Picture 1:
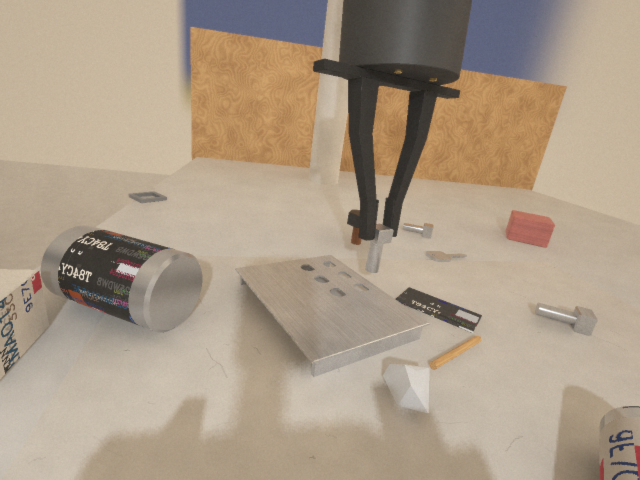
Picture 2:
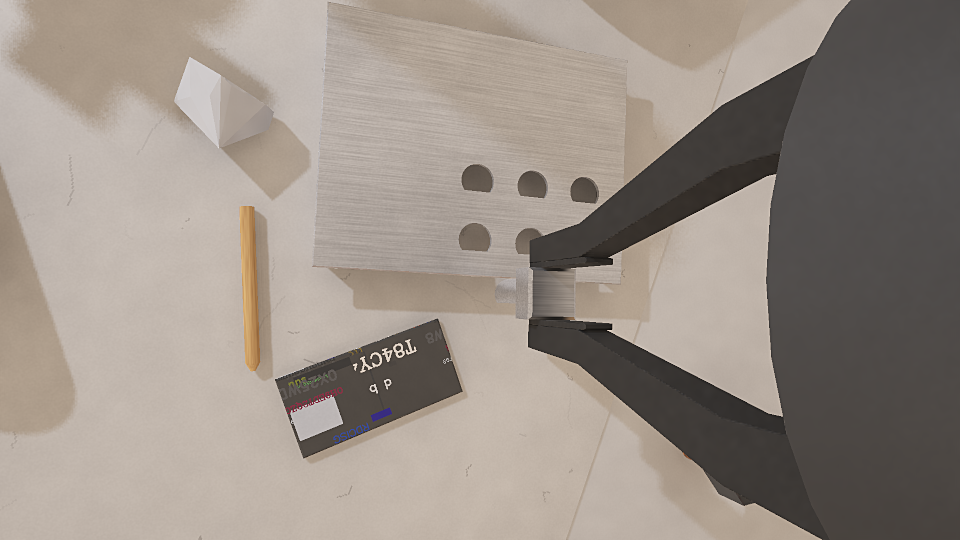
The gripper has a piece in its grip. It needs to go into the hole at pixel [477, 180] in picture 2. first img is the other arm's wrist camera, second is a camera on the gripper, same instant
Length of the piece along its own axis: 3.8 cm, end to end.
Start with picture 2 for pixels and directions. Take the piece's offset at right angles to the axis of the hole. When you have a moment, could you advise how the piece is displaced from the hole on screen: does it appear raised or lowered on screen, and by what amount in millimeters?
Lowered, 42.9 mm
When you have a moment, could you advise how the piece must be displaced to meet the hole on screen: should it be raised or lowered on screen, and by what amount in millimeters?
Raised, 42.9 mm
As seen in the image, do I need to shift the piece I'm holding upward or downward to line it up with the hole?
upward
